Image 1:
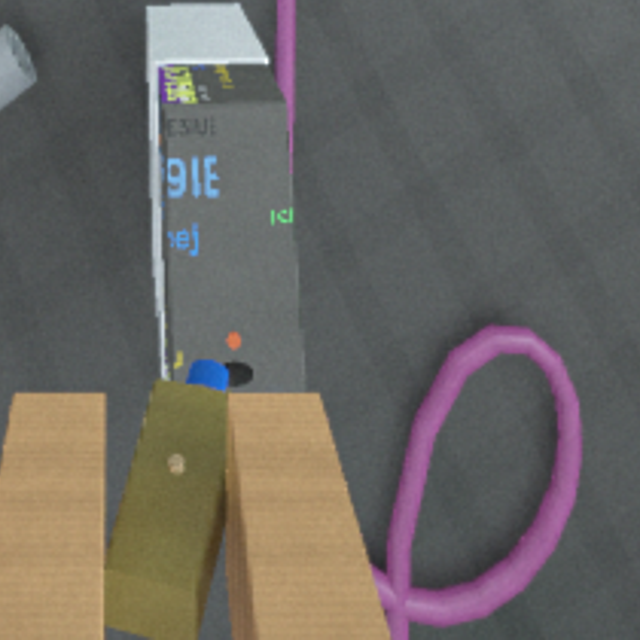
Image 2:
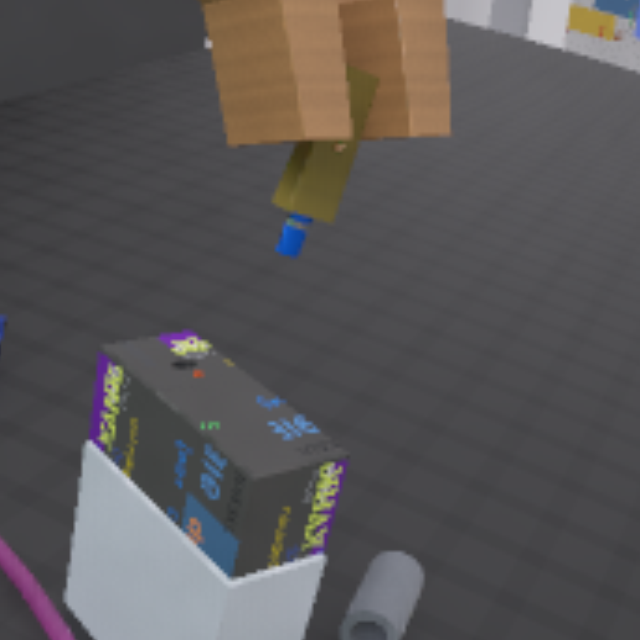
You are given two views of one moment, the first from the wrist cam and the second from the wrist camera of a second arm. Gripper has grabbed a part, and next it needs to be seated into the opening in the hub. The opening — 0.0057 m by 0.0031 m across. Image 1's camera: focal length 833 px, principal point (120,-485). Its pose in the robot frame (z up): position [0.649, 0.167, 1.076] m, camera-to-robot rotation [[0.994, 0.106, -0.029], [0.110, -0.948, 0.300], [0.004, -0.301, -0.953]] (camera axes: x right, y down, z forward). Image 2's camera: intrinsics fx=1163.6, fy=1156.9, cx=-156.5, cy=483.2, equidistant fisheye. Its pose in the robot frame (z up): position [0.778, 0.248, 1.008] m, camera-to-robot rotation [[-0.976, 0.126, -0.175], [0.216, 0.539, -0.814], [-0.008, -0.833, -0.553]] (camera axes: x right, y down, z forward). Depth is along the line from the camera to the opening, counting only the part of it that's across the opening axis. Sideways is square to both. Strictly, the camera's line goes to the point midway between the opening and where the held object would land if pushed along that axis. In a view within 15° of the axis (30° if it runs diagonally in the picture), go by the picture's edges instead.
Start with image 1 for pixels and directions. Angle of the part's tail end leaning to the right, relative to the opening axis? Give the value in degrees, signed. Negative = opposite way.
-16

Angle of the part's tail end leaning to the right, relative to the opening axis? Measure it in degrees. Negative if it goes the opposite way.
-16

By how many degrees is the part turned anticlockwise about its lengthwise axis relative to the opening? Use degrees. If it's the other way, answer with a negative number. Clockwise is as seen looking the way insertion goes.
-1

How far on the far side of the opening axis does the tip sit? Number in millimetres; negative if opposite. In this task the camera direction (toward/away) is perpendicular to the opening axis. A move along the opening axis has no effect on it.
-16
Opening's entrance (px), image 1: (235,374)
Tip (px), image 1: (209,370)
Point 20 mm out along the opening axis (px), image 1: (255,476)
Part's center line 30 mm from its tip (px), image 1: (156,574)
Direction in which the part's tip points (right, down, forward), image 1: [0.27, 0.29, 0.92]
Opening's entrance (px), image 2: (184,364)
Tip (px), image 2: (286,253)
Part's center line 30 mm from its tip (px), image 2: (348,88)
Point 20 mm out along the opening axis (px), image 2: (198,265)
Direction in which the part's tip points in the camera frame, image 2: [-0.25, 0.85, 0.46]
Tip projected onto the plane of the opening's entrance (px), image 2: (260,398)
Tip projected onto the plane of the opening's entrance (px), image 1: (191,253)

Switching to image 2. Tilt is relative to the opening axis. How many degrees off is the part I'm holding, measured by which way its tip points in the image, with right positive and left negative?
-12°
